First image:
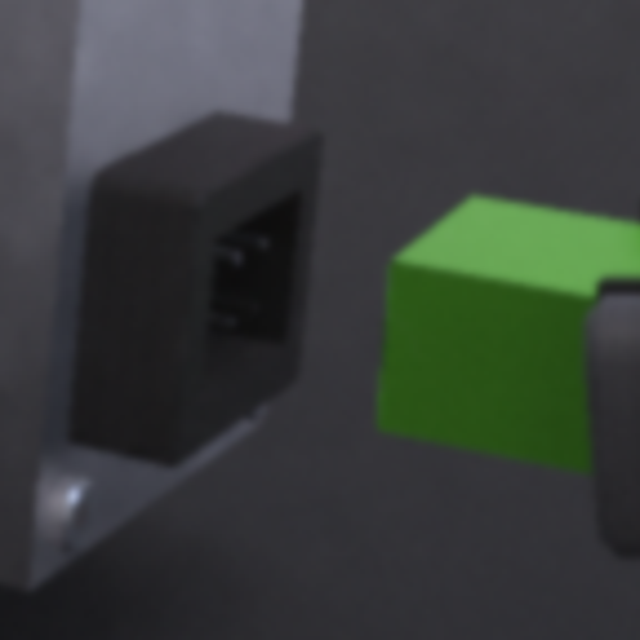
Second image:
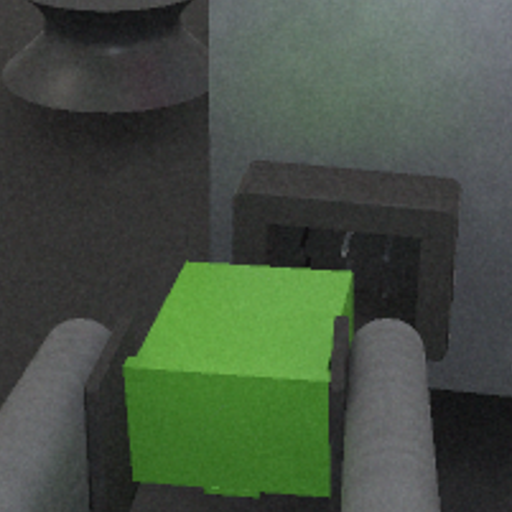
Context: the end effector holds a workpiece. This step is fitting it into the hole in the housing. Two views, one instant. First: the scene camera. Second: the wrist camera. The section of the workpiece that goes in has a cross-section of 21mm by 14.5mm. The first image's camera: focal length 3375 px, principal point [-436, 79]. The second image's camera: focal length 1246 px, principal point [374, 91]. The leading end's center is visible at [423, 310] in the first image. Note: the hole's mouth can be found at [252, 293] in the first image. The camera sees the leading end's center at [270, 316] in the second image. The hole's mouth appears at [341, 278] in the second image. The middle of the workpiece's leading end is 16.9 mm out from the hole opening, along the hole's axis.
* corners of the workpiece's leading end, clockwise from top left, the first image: [389, 259], [469, 196], [454, 357], [374, 429]
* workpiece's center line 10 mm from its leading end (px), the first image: [544, 332]
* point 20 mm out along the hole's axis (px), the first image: [480, 339]
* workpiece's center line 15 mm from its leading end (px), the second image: [245, 384]
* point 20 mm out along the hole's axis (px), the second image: [318, 359]
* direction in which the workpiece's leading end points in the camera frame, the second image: [0.11, -0.36, 0.93]
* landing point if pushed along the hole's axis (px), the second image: [294, 251]
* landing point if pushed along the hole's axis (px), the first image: [228, 271]
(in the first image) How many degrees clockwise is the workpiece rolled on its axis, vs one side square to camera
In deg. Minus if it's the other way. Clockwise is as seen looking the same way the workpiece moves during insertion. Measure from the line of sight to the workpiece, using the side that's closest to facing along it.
-19
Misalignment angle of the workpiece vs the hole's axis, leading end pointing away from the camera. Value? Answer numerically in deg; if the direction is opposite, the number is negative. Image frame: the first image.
0
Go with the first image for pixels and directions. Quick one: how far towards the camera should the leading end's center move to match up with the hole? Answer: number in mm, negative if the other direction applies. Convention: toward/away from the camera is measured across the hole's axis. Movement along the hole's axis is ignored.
-7.5
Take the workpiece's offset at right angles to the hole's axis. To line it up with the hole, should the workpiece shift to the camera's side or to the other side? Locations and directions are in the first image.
the other side
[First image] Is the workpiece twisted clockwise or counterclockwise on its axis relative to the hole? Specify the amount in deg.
2 deg counterclockwise
